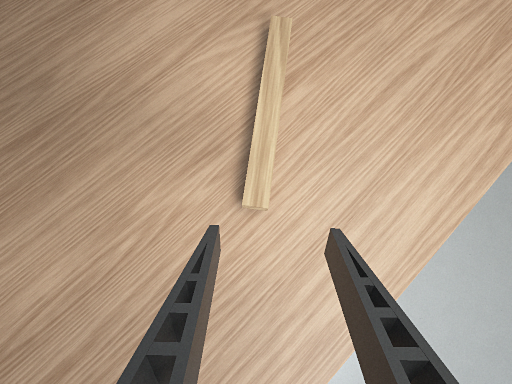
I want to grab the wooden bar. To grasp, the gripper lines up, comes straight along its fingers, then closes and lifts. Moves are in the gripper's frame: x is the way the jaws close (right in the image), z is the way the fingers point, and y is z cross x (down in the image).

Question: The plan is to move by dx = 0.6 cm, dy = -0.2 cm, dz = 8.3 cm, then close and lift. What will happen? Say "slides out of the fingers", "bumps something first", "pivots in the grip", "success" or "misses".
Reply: success

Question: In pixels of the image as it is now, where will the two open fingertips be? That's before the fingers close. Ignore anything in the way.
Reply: (242, 162) and (307, 164)
